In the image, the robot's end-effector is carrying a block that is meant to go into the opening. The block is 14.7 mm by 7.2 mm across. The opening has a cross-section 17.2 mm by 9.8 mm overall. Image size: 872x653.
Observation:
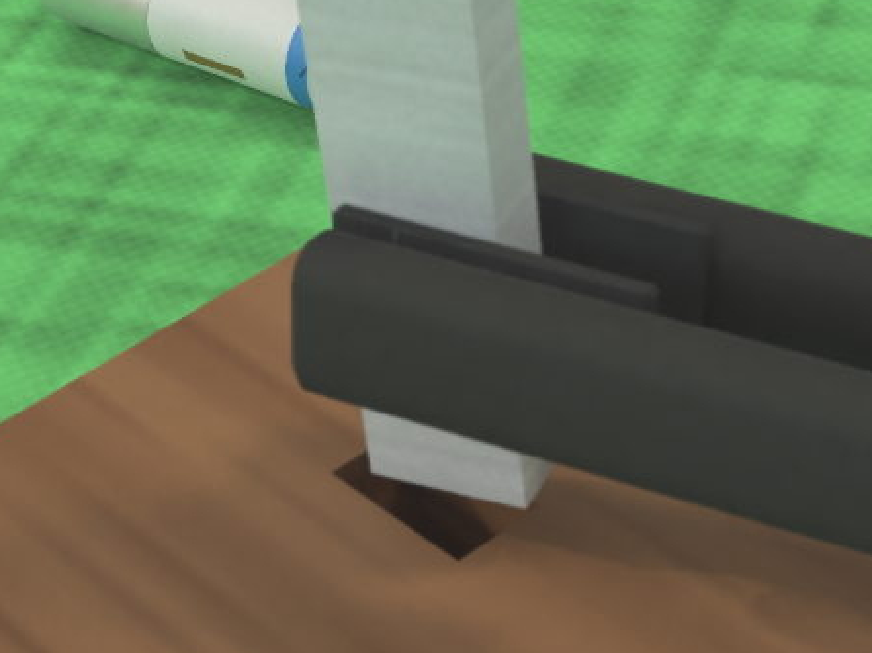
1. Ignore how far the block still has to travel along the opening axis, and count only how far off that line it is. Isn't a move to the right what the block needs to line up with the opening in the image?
No
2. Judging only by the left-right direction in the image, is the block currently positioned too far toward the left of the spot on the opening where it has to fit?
No
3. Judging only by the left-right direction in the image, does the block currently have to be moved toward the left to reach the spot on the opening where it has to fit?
Yes
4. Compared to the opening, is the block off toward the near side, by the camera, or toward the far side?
Toward the near side, 4 mm.
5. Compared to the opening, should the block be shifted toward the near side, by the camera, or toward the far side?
Toward the far side, 4 mm.
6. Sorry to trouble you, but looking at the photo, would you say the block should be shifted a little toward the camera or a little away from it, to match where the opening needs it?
away
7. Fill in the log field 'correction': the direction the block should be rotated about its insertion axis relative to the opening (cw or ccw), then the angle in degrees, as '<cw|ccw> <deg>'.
cw 23
